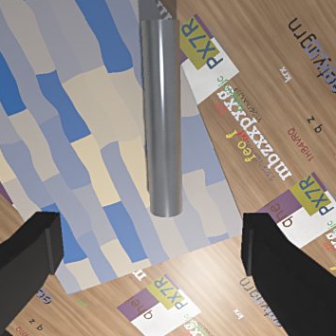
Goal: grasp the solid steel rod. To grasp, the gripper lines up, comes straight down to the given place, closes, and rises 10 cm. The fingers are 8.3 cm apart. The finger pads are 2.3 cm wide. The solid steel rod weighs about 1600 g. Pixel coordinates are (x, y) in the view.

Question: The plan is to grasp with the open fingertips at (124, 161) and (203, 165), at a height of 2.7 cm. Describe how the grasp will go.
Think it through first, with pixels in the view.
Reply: Way in: clear.
The fingers overlap it by 1.0 cm from their tips.
They meet a corner or a slope.
That's too steep for friction to hold.
Answer: It slips out of the fingers as they lift.
